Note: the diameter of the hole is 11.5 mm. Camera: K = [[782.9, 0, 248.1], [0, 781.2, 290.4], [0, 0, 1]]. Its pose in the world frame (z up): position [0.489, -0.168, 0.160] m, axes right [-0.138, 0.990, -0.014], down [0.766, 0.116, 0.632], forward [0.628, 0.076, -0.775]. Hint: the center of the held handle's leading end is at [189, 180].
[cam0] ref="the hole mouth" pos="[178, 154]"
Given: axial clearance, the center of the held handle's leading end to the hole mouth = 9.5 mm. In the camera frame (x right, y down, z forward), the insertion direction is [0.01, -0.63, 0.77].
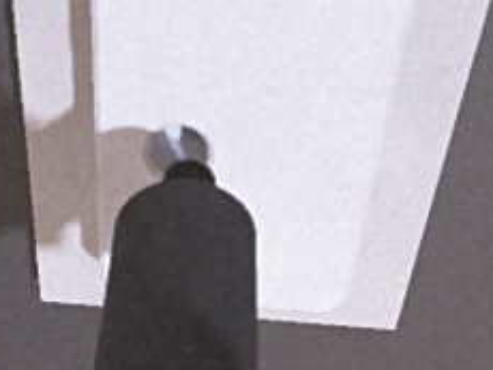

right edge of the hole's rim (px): [208, 160]
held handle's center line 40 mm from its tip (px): [178, 343]
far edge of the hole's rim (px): [175, 180]
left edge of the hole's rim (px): [148, 149]
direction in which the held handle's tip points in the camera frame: [-0.01, -0.68, 0.73]
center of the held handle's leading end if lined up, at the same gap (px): [174, 181]
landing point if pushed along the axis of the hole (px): [193, 154]
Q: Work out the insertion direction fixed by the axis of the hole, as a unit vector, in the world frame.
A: [0.00, 0.00, -1.00]
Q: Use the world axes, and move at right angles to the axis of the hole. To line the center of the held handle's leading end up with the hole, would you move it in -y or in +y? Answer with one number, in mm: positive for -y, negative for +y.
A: +2.8
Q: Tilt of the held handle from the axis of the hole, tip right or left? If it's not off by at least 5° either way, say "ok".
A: ok
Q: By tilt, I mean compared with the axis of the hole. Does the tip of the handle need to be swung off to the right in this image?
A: Yes.
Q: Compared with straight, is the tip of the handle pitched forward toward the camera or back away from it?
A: The tip is pitched forward toward the camera.
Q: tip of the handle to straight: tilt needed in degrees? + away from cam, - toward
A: +3.2°
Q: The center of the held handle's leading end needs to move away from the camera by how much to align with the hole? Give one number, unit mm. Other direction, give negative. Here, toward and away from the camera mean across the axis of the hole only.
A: +0.7
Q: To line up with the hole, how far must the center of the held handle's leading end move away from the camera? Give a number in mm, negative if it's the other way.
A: +0.7
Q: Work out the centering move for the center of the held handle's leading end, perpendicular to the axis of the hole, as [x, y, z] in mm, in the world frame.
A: [0.5, -2.8, 0.0]
